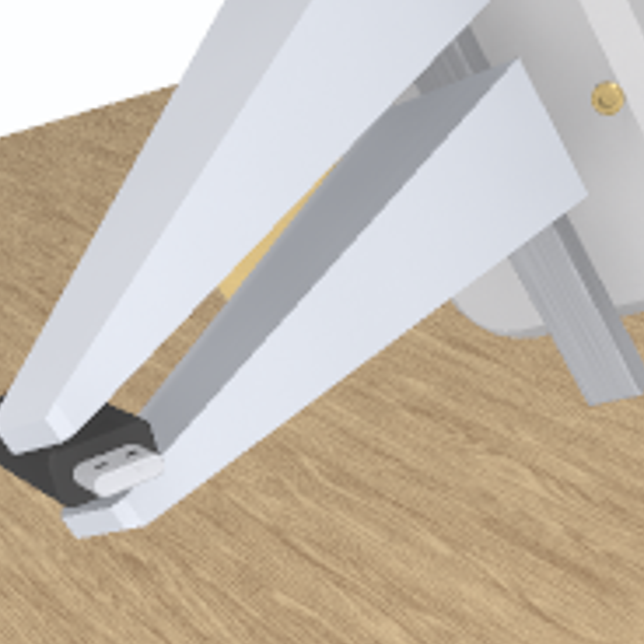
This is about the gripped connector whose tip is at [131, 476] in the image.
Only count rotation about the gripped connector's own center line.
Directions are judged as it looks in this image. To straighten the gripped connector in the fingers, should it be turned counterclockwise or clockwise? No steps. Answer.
counterclockwise
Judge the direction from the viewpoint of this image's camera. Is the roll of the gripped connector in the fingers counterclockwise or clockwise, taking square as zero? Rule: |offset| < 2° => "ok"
clockwise
